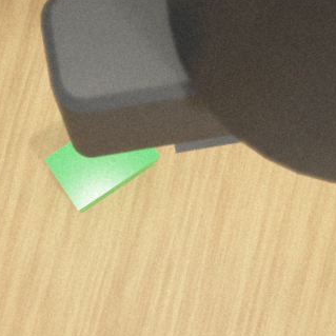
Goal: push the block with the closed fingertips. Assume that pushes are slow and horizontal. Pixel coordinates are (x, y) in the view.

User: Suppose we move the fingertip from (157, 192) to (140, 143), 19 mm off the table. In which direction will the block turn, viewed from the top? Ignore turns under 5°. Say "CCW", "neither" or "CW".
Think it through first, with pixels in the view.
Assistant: In the view, it goes mostly up.
The center of mass is at (102, 162).
The push's line passes right of the center of mass.
Pushing up, right of the center of mass, turns it counterclockwise.
Answer: CCW
